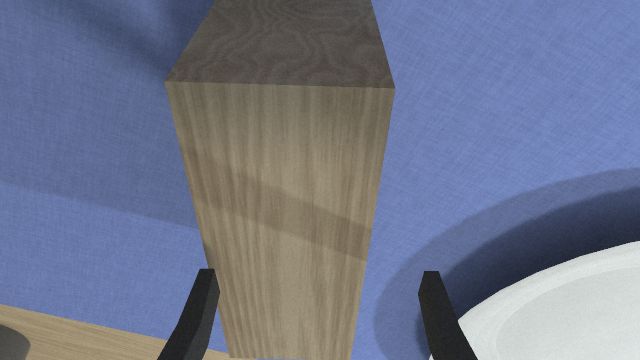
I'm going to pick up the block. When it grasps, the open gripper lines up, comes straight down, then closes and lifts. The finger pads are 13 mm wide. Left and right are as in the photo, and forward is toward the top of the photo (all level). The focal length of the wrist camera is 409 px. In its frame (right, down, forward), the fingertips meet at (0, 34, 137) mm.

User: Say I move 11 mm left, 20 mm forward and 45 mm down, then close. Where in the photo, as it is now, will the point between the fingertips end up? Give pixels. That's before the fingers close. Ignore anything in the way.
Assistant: (292, 152)

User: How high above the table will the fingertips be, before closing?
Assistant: 30 mm

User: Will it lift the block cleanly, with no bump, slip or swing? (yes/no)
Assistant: yes
